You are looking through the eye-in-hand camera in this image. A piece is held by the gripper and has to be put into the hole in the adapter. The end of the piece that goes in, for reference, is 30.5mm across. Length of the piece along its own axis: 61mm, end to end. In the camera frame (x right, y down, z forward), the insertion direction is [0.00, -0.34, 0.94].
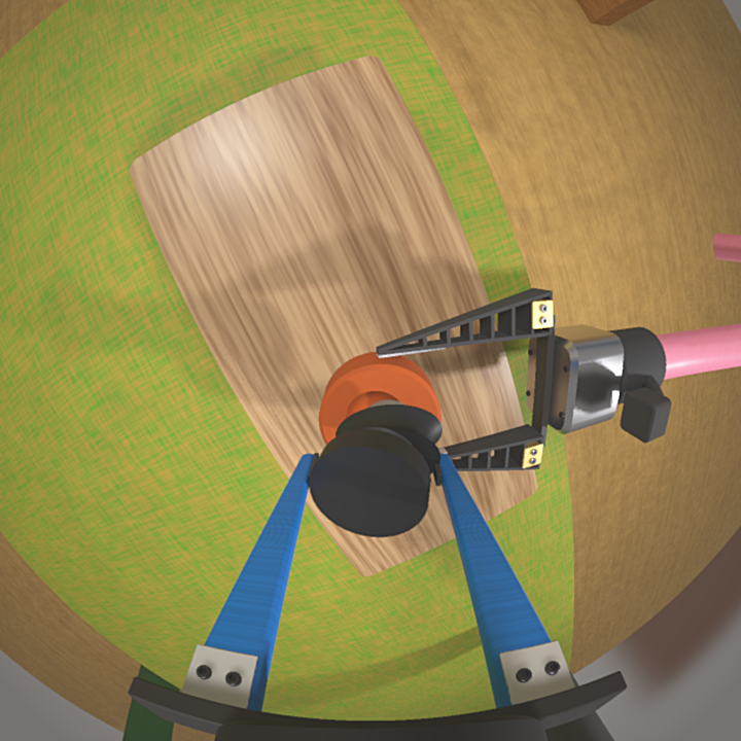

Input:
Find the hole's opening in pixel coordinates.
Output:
(375,418)
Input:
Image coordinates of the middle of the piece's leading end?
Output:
(390,423)
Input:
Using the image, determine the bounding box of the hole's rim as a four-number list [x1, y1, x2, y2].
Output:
[345, 391, 404, 443]
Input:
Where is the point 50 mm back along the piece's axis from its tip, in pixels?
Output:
(372,480)
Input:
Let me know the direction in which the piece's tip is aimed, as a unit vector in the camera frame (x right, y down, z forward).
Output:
[0.21, -0.37, 0.91]
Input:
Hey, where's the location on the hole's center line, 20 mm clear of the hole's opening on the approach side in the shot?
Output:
(375,435)
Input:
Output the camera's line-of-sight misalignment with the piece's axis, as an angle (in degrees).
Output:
31.5°
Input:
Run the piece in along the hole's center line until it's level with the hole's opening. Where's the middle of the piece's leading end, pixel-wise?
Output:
(389,413)
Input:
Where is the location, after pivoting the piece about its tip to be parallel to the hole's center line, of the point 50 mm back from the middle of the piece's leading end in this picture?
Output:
(396,479)
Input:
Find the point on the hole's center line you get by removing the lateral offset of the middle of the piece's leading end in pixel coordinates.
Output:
(375,428)
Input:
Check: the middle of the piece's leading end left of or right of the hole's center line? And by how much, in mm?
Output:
Right, 8 mm
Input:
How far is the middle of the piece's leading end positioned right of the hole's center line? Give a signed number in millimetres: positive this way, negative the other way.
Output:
8
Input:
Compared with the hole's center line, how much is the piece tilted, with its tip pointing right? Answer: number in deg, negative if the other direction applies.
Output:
12.0
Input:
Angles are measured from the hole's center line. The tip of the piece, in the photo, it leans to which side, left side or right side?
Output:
right
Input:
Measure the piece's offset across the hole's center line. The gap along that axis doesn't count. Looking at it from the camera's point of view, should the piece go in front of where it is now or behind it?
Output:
behind
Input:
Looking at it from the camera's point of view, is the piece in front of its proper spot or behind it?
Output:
front
